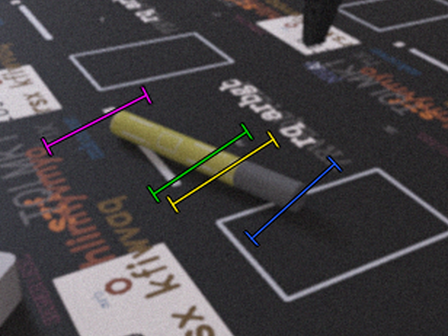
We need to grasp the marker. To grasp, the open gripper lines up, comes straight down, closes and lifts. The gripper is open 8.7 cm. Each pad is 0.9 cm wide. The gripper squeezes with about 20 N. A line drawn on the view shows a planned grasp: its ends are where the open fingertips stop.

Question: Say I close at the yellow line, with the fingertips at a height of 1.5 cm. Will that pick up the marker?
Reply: No.
